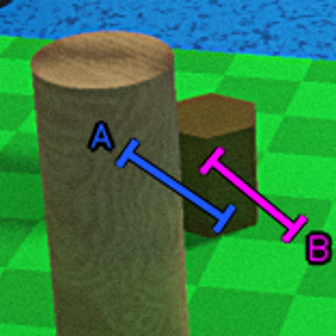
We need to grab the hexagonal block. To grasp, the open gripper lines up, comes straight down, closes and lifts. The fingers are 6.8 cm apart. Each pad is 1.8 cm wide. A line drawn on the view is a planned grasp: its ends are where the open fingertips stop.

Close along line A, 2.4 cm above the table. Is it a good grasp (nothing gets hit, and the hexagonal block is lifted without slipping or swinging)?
No
